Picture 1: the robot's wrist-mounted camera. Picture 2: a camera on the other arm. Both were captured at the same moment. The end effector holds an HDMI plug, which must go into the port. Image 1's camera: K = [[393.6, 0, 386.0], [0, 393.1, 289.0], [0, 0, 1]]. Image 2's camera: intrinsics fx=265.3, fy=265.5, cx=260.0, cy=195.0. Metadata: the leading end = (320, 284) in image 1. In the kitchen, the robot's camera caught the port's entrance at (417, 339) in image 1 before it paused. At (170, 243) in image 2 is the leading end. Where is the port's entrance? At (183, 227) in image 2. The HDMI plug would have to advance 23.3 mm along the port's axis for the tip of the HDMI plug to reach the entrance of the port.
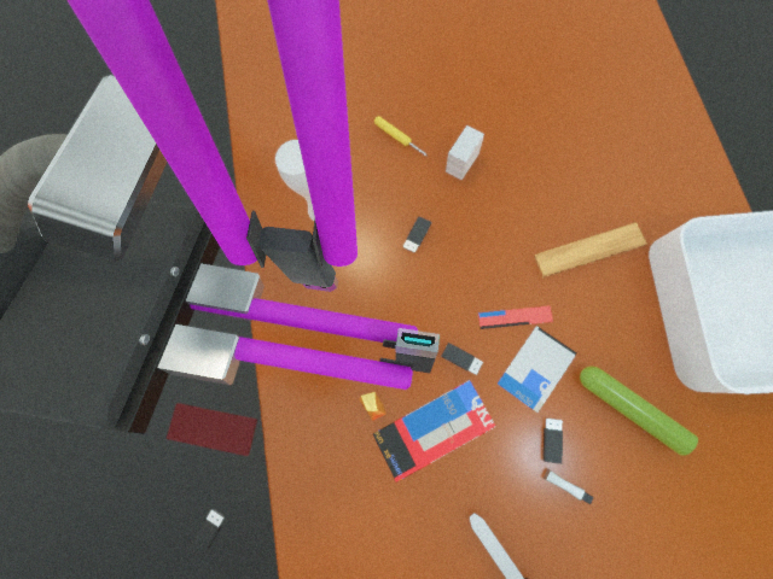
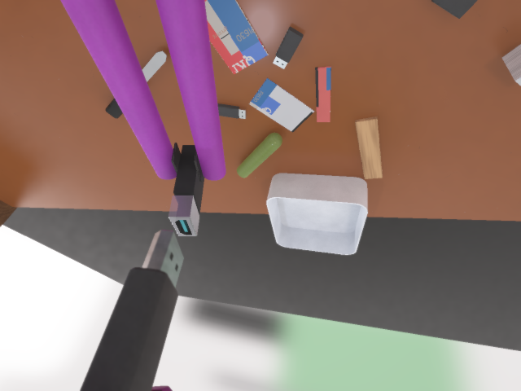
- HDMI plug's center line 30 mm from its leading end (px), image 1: (294, 251)
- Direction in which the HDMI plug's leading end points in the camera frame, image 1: [0.11, 0.33, 0.94]
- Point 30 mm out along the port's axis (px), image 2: (170, 306)
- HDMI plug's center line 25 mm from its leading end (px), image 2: (126, 370)
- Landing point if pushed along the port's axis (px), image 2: (184, 166)
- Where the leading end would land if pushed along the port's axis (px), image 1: (328, 308)
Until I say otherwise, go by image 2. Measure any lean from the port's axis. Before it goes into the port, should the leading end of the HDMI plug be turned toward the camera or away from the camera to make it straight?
toward
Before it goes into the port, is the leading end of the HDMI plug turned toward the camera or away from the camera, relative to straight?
away
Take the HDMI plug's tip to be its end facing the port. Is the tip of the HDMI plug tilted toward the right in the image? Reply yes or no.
yes
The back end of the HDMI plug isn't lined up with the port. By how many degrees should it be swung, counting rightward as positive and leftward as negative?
+8°
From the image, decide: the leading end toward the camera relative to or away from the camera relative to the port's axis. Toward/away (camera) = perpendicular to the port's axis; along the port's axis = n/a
Toward
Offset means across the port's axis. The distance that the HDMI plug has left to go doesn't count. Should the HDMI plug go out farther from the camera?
Yes
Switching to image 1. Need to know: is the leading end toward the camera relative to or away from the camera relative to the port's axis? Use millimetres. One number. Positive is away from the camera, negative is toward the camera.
19.6
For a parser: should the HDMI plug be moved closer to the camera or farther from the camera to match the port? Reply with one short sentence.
It should be moved closer to the camera.
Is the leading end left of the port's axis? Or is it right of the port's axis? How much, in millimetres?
Left, 36.0 mm
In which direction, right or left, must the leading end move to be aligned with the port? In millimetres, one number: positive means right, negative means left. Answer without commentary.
36.0
